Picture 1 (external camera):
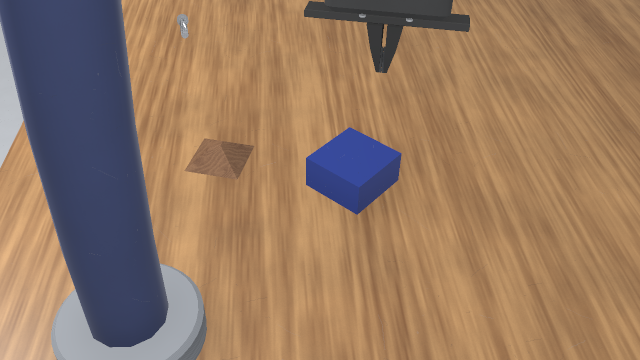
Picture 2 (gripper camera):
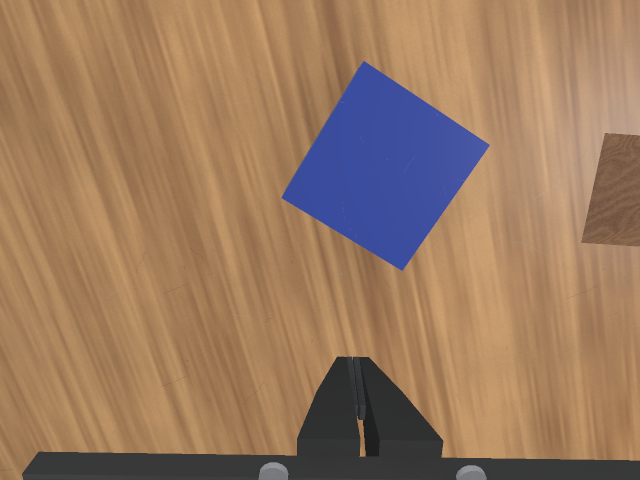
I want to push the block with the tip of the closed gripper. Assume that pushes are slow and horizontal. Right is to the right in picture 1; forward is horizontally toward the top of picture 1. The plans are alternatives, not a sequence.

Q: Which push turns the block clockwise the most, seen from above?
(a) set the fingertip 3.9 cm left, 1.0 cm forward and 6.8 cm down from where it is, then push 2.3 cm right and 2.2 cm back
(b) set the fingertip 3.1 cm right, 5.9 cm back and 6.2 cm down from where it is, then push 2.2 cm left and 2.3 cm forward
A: (a)
